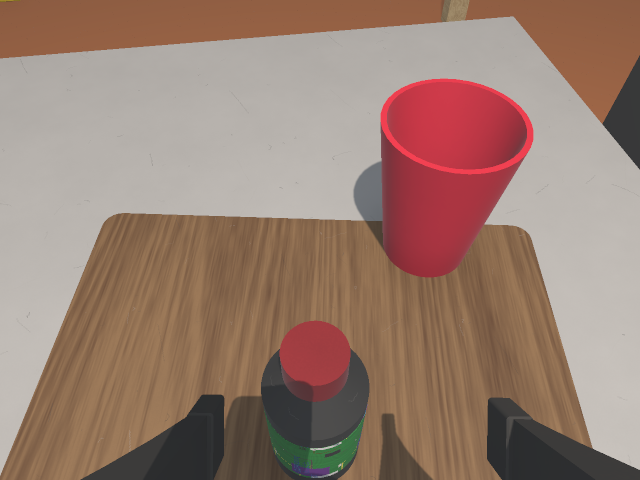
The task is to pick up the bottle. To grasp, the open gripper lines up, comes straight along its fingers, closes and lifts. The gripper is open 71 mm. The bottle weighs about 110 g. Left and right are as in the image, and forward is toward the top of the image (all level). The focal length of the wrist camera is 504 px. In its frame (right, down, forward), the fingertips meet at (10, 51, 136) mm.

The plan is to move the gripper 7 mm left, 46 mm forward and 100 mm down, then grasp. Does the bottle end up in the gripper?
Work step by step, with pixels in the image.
Open fingertips: (249, 399) and (397, 401)
Their height above the table: 50 mm
Way in: clear.
The fingers overlap it by 38 mm from their tips.
Width at the pads: 47 mm
Once gripped, the pads press on it head-on.
Weight: about 110 g
Center of mass: (315, 408)
The pads can hold that.
Answer: Yes
